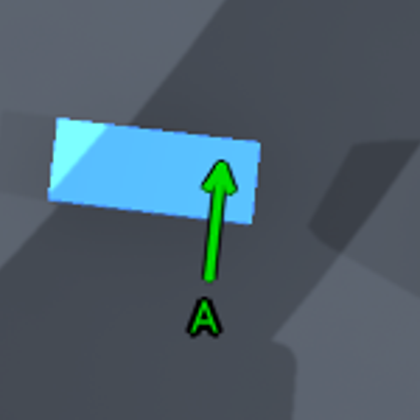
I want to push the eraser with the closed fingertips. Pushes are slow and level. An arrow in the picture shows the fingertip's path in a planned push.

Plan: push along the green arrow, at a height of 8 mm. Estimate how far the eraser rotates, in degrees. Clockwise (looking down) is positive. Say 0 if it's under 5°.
-31
